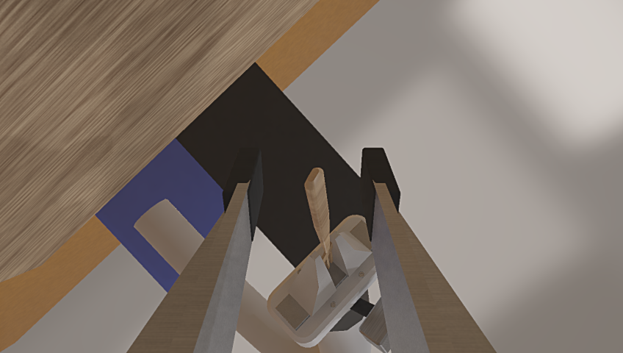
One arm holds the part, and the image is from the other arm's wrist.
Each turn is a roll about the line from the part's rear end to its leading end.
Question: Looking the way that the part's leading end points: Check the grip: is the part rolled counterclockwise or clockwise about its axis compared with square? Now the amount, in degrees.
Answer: 16° clockwise
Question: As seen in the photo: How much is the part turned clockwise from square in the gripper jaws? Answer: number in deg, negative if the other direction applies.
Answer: -16
